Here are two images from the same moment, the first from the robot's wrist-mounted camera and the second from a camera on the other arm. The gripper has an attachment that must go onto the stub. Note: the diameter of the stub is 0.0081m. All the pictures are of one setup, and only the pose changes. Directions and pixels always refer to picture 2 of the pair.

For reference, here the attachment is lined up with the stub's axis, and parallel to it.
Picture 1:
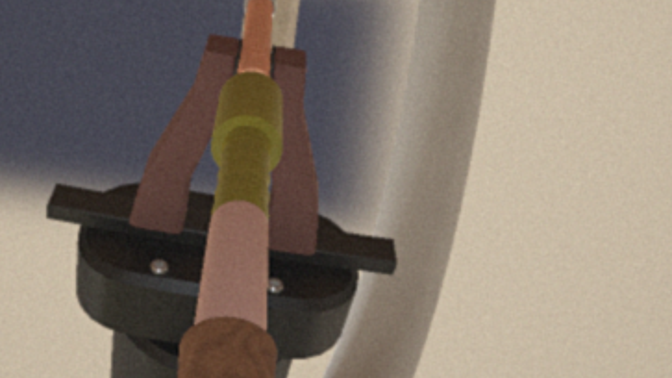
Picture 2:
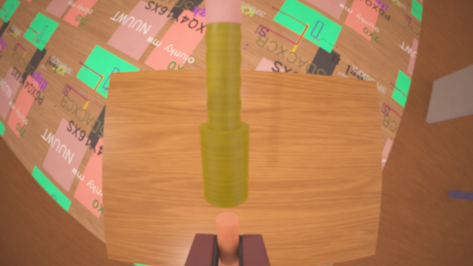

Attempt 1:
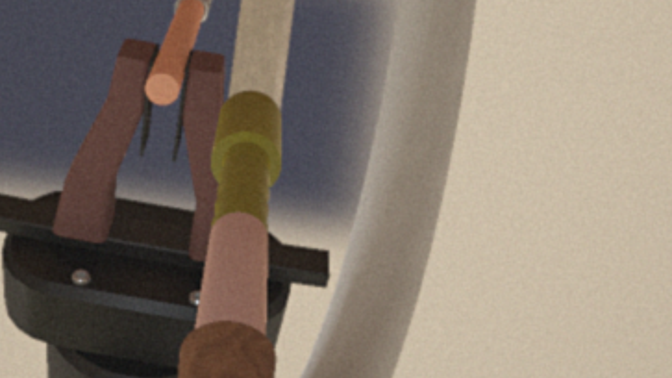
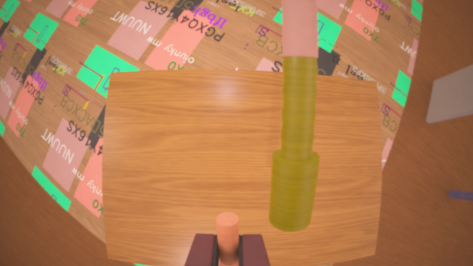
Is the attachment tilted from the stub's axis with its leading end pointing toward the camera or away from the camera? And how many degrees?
toward, 2°
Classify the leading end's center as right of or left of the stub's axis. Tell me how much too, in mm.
right, 22.2 mm
